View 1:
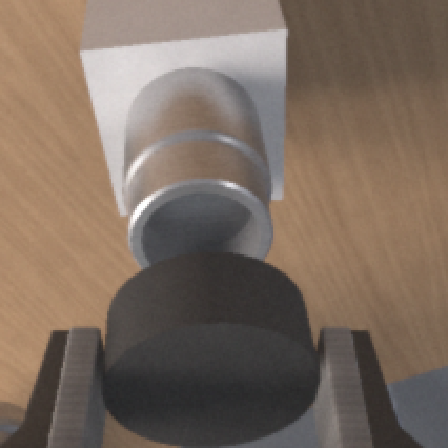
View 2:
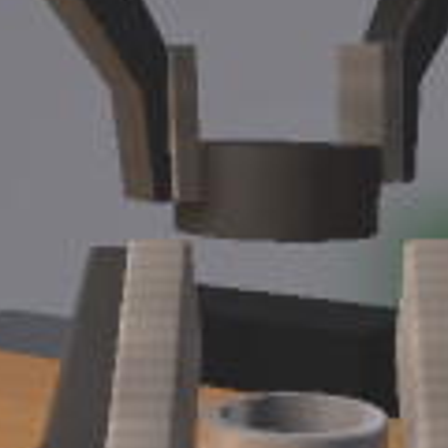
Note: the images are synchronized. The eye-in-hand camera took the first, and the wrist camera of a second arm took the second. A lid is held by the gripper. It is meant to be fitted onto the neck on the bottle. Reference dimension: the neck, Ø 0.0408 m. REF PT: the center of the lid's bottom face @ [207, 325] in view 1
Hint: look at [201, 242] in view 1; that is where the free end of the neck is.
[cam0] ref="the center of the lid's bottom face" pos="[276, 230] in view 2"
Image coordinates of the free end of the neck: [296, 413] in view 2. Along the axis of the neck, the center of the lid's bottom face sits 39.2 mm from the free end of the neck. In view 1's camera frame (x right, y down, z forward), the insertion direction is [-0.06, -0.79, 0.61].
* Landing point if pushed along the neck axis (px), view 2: [271, 403]
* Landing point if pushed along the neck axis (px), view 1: [198, 213]
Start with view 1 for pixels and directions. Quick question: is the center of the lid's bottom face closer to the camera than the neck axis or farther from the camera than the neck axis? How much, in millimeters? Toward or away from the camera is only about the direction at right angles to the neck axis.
Closer, 10 mm
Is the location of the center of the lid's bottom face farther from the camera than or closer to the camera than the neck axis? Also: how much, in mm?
Closer, 10 mm
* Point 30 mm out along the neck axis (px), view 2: [300, 277]
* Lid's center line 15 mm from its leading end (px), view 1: [211, 378]
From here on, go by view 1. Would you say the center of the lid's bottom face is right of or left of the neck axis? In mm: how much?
0 mm
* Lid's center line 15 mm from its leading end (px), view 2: [277, 162]
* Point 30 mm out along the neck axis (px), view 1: [207, 322]
